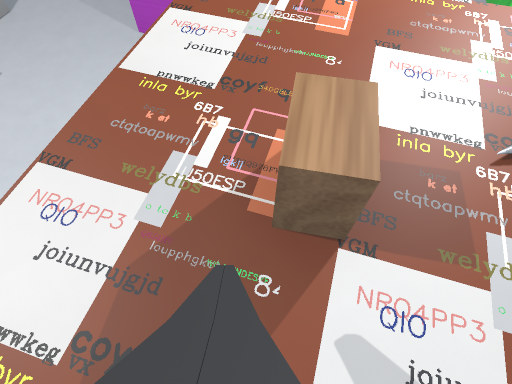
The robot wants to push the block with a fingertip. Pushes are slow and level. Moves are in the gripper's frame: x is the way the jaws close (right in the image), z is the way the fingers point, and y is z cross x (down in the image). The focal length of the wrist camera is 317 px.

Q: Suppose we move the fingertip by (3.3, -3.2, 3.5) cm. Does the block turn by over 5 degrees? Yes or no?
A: No
